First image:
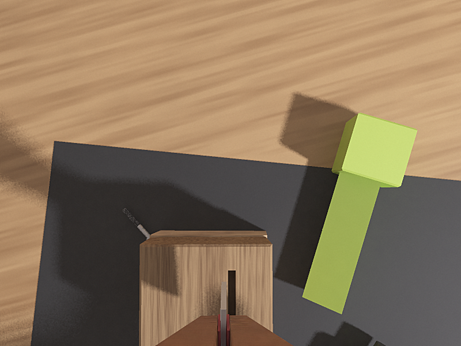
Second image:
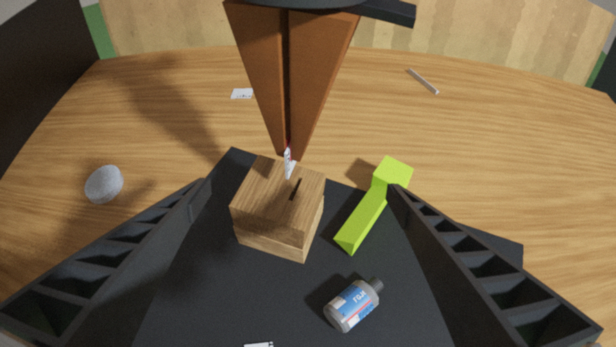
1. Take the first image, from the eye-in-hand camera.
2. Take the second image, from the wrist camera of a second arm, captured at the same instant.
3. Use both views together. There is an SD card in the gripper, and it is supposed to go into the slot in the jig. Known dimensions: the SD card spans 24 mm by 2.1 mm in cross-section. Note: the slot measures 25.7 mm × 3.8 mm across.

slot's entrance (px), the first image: (231, 297)
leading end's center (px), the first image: (224, 308)
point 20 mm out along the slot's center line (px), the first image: (232, 308)
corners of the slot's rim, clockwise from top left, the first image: (227, 270), (235, 270), (235, 323), (227, 323)
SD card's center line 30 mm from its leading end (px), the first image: (223, 339)
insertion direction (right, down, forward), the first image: [-0.02, 0.04, 1.00]
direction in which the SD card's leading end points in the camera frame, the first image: [-0.01, -0.06, 1.00]
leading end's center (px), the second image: (292, 167)
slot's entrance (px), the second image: (295, 188)
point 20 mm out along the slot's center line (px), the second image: (296, 173)
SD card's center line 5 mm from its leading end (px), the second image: (292, 163)
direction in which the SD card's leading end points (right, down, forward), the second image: [-0.03, 0.56, 0.83]
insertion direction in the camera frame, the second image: [-0.07, 0.63, 0.77]
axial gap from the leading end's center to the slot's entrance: 25.0 mm
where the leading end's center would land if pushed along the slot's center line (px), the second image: (291, 186)
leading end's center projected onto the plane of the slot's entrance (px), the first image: (223, 295)

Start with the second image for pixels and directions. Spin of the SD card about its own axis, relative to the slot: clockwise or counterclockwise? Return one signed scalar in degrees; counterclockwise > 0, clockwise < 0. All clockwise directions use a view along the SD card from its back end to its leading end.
0

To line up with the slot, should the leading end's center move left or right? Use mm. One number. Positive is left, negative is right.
-3.3

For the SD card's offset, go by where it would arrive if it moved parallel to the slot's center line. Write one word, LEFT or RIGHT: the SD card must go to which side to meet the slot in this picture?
RIGHT

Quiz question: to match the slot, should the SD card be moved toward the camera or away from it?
Toward it

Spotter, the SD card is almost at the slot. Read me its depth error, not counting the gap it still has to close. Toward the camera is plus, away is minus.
-2.1 mm

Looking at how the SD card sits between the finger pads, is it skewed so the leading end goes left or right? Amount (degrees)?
0°

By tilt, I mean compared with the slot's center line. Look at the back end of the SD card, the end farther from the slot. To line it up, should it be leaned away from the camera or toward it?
Away

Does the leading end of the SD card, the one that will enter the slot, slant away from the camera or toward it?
away

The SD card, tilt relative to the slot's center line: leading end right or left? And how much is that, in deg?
right, 2°

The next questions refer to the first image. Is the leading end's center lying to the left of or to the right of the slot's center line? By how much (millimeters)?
left, 3.8 mm

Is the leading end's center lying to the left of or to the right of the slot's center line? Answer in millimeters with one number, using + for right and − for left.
-3.8
